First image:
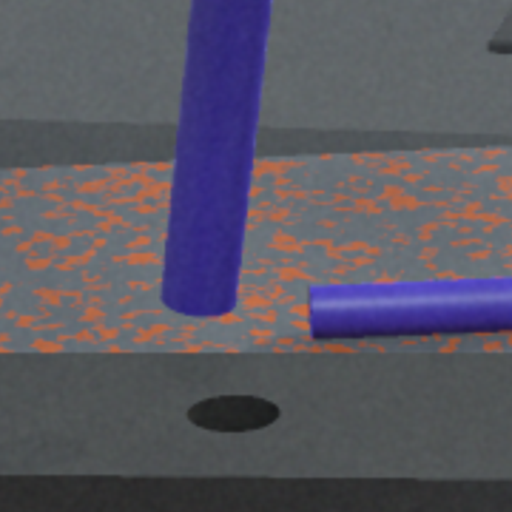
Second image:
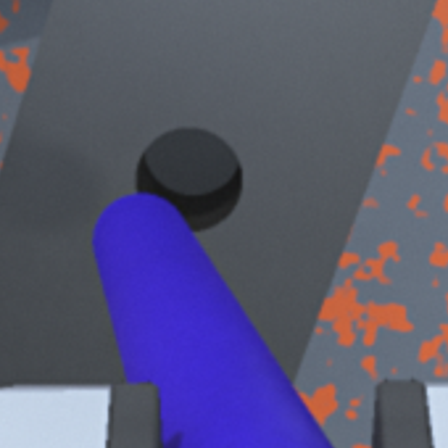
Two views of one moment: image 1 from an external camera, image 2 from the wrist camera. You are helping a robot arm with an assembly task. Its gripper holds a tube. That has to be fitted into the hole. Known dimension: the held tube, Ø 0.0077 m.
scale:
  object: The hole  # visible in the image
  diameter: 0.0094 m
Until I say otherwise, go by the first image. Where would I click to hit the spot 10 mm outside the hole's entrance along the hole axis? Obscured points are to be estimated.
(230, 321)

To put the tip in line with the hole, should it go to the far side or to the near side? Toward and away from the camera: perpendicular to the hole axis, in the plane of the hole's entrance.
Near side

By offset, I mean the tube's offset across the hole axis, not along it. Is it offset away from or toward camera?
Away

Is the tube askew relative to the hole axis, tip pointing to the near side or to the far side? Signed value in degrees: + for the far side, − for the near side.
+6

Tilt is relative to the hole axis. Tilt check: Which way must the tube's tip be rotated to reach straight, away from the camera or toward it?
The tip must be rotated 6° toward the camera.

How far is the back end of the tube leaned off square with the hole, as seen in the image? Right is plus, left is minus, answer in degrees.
8°

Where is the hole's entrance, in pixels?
(233, 413)

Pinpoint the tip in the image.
(198, 299)

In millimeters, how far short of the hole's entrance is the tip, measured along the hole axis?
11.3 mm

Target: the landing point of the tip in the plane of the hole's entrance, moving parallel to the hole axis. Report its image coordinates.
(201, 402)

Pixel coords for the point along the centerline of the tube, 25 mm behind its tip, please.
(223, 69)

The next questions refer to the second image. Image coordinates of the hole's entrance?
(189, 180)

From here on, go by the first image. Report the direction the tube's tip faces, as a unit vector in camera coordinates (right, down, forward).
[-0.06, 0.90, 0.44]

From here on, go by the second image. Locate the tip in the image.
(140, 240)

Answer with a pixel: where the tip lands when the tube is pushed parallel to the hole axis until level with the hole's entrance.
(147, 206)

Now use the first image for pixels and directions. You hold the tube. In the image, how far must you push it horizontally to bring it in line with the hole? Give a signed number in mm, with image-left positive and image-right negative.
-3.2 mm

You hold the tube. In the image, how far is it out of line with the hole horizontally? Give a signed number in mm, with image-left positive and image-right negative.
+3.2 mm

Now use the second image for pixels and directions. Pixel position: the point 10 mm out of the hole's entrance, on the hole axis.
(185, 209)

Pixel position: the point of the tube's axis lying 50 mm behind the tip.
(216, 412)

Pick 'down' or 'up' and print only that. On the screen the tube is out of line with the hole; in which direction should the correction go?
up

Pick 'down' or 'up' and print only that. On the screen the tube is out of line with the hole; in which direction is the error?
down

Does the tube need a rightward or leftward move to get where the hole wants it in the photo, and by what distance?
Rightward, 3.6 mm

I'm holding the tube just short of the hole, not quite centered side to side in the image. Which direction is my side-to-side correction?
Rightward.
